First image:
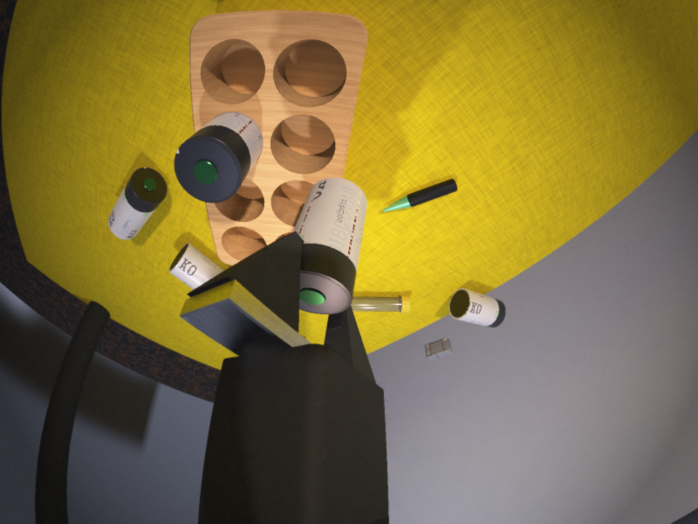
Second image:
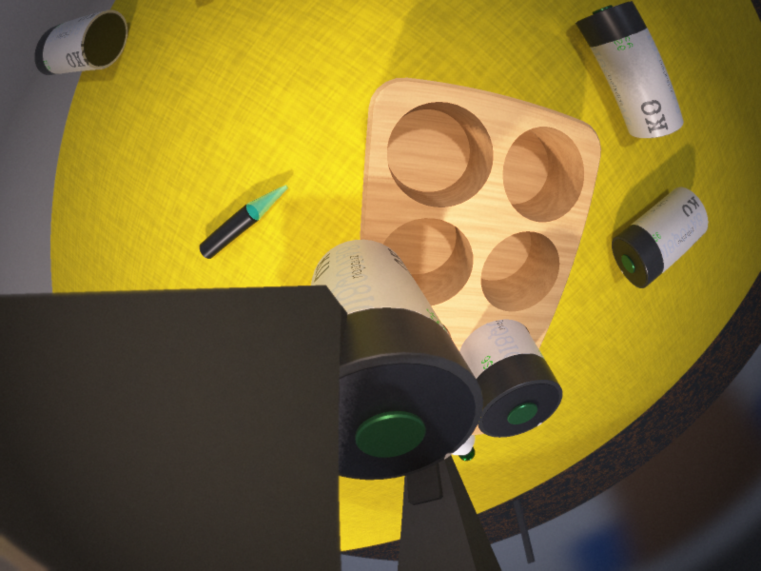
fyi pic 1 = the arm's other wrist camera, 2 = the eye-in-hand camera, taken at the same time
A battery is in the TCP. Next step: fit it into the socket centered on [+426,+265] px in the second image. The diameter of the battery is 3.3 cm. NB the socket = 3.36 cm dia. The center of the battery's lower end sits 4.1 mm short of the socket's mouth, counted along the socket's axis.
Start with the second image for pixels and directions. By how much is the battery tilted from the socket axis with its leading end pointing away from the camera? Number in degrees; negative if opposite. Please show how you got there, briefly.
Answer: If it were straight, the battery would be seen about 29° from end-on
It's seen about 24° from end-on
Its tail end leans 29 - 24 = 5° nearer to the camera, so its leading end points further from the camera
Answer: 5
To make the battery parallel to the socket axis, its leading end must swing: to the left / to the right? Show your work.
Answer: Leading end at (360, 286)
50 mm back along its center line: (380, 389)
If it were straight, that would be at (346, 406)
The difference has a component of 37.2 px to the right
At about 5.04 px/mm, that's 37.2 / 5.04 = 7.4 mm
Its tail end leans asin(7.4 / 50) = 9° that way, so its leading end points to the left
Answer: right
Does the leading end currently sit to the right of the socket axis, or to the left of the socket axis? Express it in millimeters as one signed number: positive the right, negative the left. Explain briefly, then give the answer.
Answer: Leading end at (360, 286), socket at (426, 265)
Gap along the axis ≈ 4.1 mm
Pushed straight in, it lands at (361, 281)
Its miss has a component of 66.4 px to the left
Scale that way ≈ 2.89 px/mm
Offset = 66.4 / 2.89 = 23.0 mm
Answer: -23.0
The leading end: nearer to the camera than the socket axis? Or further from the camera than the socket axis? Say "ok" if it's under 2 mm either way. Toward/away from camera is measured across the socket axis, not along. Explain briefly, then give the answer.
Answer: The second image: leading end at (360, 286), socket at (426, 265)
The first image: leading end at (337, 202), socket at (298, 205)
Let g be the gap along the axis, d the offset away from the second image's camera, and s the offset to the right in the second image
s ≈ -22.9 mm
In the second image it looks 0.0 mm out along the axis: 0.44 g + 0.87 d + 0.23 s = 0.0
In the first image it looks -6.9 mm out along the axis: 0.58 g - 0.77 d + 0.27 s = -6.9
Solving: g = 4.1 mm, d = 4.0 mm
Answer: further
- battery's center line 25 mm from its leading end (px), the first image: (328, 233)
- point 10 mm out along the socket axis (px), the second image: (430, 278)
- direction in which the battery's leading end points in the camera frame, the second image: [-0.14, -0.39, 0.91]
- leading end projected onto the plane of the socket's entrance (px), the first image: (337, 198)
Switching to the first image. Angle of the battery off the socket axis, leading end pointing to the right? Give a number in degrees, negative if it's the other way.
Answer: 7
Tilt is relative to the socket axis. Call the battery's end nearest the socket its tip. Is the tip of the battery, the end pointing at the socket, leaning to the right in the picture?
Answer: Yes
